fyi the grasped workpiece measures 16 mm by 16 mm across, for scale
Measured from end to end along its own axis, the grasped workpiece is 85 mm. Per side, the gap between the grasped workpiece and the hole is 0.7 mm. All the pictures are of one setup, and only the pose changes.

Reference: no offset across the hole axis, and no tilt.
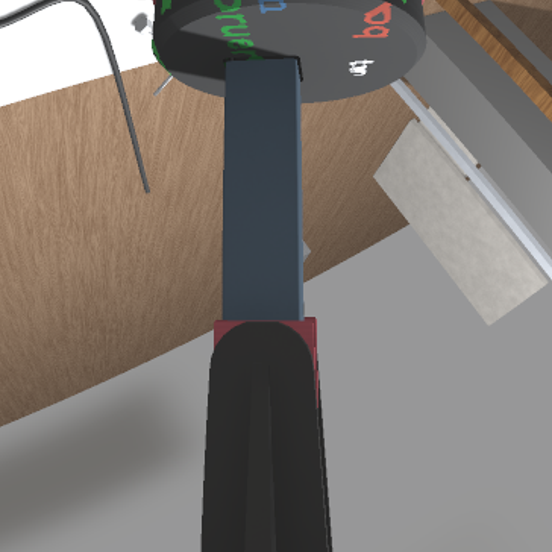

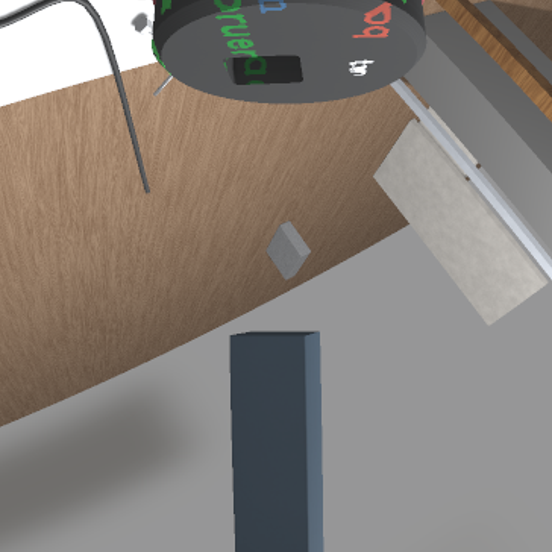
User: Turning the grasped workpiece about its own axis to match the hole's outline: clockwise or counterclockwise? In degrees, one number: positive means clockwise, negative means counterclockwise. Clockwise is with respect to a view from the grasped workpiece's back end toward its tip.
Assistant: 10
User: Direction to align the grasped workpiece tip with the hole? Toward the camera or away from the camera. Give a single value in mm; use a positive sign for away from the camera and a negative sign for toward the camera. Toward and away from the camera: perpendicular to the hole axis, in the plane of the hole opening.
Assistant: 1.1
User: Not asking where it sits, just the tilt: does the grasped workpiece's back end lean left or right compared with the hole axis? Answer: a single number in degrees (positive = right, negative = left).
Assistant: 1
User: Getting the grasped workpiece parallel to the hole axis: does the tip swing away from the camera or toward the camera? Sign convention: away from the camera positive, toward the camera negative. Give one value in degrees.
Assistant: 0
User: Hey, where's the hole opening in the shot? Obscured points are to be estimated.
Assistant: [264, 70]
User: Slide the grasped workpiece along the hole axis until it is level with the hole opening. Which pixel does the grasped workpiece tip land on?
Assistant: [274, 69]

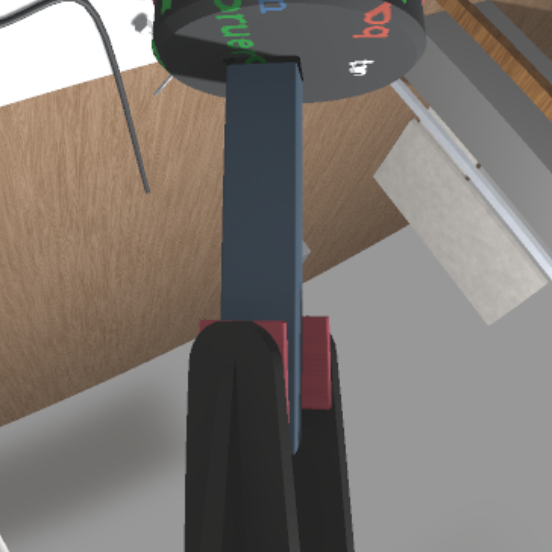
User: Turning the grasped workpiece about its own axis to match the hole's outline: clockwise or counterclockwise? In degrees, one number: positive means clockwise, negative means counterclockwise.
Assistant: 2
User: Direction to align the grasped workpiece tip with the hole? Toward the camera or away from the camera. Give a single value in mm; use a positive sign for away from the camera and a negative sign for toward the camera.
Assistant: -1.6
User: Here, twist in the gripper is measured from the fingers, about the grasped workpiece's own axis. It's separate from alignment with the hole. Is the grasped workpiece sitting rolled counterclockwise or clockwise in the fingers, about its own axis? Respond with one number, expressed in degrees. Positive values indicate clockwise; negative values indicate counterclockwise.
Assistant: 20
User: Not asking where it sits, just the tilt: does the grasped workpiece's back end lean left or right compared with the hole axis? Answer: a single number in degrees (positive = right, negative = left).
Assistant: -1
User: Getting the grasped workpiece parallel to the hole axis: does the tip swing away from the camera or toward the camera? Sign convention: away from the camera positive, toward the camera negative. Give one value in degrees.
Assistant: 2
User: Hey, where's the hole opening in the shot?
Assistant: [264, 70]
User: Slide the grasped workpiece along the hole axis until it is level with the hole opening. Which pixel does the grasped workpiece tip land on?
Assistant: [266, 73]

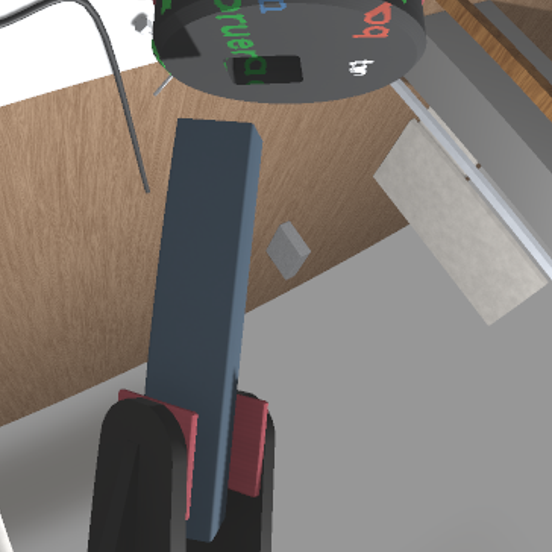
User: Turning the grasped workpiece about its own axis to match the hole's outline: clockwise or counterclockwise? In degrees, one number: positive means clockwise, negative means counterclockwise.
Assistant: 0
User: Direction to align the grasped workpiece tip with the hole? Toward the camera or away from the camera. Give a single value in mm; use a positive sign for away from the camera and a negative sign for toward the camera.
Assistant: 7.4
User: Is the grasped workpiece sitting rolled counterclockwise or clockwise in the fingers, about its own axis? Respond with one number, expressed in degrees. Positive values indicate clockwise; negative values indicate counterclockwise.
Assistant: 28
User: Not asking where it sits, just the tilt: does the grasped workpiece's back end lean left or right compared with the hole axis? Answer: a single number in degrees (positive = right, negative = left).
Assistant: -6
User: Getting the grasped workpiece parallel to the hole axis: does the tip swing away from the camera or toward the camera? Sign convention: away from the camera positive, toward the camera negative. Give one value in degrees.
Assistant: 1
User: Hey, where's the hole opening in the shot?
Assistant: [264, 70]
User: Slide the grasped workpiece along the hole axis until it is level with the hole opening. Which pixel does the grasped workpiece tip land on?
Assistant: [223, 58]

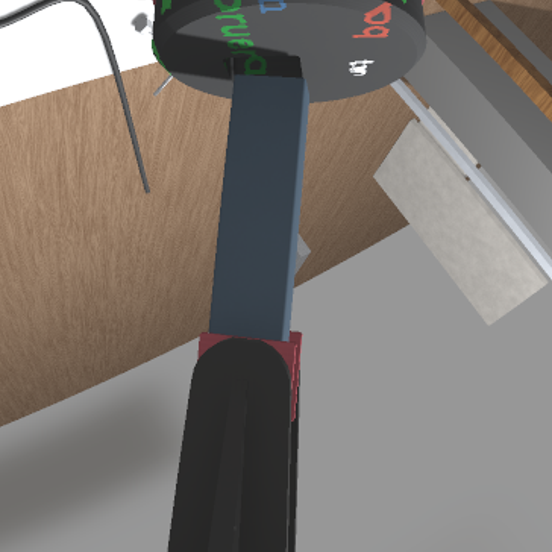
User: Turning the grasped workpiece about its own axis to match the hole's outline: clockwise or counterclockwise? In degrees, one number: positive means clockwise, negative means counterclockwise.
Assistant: 1
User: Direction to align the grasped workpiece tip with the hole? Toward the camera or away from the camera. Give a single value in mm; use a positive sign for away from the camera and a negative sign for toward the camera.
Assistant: 0.2
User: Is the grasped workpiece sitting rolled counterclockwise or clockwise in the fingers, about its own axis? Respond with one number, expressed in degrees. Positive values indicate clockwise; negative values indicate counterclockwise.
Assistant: 0
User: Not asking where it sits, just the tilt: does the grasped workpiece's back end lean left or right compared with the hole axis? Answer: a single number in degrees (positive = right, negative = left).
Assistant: -5
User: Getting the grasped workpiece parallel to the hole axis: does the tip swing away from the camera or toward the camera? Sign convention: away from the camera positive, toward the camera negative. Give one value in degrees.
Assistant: 4
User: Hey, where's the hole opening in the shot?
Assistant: [264, 70]
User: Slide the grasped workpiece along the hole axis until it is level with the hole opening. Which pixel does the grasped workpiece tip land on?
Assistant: [273, 70]

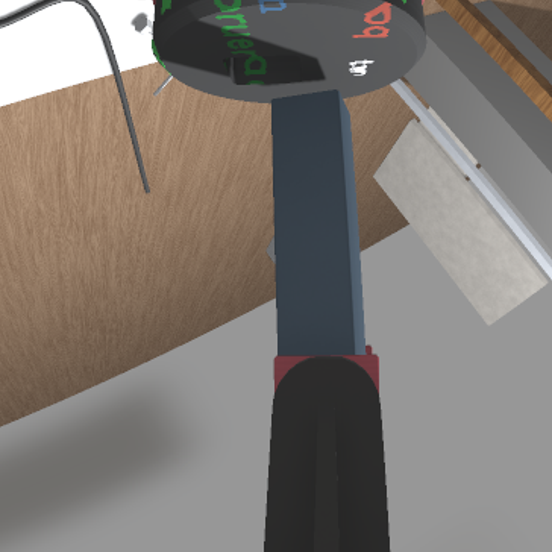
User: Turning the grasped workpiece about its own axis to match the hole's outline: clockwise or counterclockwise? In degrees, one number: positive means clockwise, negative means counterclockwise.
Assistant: 11
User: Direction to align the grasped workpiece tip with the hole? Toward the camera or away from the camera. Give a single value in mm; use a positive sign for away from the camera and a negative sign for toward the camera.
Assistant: -4.7
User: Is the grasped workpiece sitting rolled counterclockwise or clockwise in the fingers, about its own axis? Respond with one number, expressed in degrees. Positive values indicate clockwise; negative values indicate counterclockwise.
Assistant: -11
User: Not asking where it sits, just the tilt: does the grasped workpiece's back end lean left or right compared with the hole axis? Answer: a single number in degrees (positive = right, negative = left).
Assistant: 1
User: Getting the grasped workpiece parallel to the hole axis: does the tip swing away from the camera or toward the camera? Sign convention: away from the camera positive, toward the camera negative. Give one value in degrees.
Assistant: -6
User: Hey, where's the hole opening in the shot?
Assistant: [264, 70]
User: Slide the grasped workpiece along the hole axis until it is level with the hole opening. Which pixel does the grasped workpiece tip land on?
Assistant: [311, 77]

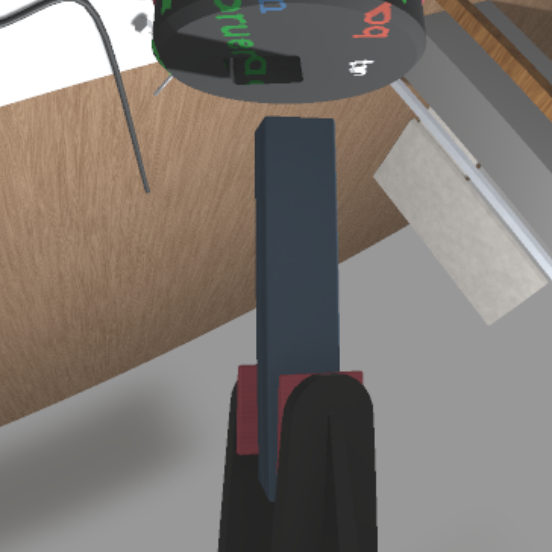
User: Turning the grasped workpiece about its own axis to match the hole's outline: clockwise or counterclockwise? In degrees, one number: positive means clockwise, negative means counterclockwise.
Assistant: -16
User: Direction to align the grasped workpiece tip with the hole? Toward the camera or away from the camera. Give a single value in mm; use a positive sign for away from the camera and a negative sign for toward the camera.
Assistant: -3.3
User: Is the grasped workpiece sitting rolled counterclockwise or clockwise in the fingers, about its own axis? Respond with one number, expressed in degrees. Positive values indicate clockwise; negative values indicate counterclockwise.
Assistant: -17
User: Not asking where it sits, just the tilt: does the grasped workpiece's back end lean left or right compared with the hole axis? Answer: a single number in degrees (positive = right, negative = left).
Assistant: 0
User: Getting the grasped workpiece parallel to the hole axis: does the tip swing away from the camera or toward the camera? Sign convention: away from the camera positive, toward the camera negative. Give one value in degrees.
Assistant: 3
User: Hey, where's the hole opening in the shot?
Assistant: [264, 70]
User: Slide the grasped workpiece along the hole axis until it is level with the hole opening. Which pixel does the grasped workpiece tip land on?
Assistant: [292, 75]
